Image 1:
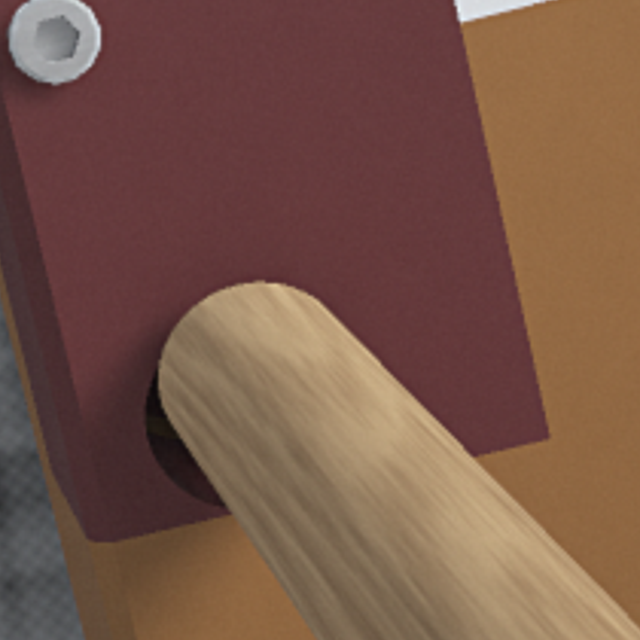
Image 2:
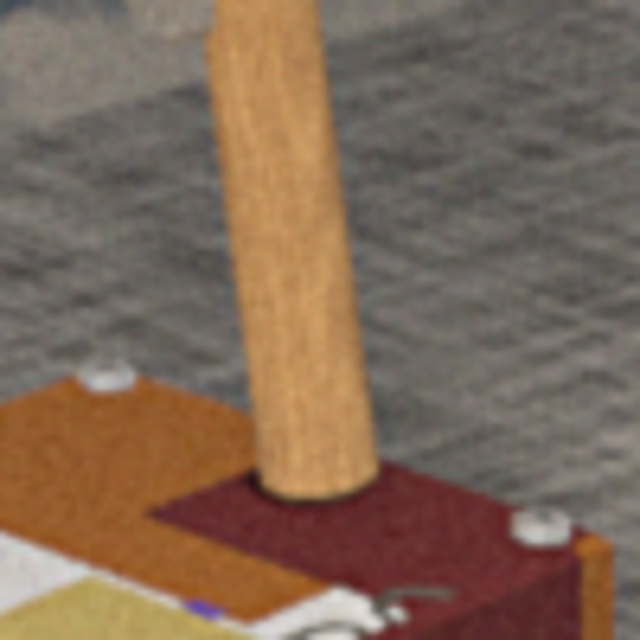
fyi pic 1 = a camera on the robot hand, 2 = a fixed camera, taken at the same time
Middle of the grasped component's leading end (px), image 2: [321, 482]
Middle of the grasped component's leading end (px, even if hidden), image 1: [249, 367]
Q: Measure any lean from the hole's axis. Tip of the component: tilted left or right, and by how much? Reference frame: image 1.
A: Left by 3.7°
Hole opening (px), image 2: [304, 480]
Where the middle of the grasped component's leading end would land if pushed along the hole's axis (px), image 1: [245, 364]
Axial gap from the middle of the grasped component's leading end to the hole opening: 1.0 mm
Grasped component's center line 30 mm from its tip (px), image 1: [408, 562]
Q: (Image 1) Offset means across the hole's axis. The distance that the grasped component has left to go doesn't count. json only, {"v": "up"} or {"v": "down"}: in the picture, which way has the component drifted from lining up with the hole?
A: {"v": "up"}
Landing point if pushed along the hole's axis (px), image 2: [321, 491]
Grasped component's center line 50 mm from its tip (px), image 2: [262, 39]
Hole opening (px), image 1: [244, 413]
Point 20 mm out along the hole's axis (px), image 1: [321, 494]
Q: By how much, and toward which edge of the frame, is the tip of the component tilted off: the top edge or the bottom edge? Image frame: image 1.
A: 8.0° toward the top edge
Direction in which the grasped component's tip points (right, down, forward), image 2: [0.15, 0.96, 0.25]
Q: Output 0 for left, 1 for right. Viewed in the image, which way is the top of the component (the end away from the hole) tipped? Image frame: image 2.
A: 0
